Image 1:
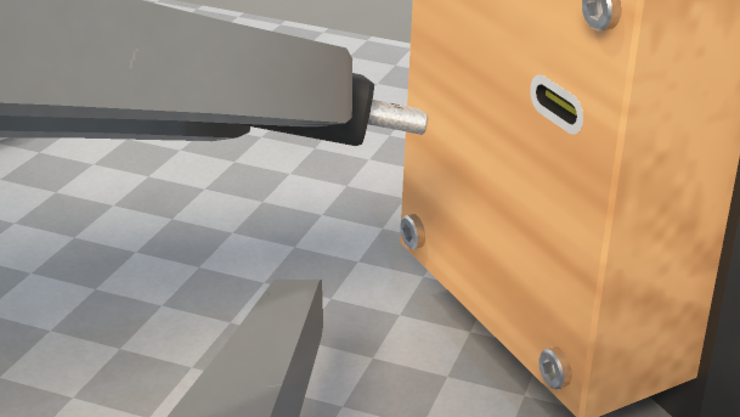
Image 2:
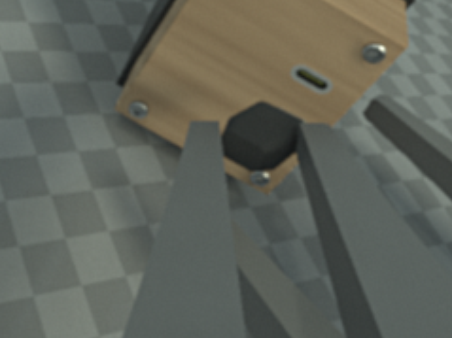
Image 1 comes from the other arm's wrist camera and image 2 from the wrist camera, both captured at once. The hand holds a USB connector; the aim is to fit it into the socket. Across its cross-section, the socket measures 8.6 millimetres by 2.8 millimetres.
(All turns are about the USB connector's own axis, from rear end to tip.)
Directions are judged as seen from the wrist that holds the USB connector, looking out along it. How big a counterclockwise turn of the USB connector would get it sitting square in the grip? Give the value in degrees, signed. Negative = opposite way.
18.2

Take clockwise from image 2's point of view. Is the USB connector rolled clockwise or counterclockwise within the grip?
Clockwise

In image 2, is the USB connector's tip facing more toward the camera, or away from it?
Away

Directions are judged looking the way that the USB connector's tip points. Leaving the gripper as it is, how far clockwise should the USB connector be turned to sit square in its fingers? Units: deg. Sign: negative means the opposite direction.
-18.2
